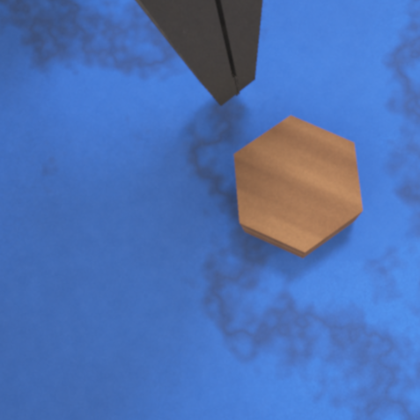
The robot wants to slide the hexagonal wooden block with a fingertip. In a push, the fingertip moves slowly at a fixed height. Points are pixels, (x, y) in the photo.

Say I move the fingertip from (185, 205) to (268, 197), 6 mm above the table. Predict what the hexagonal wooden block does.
It slides along with almost no turn.
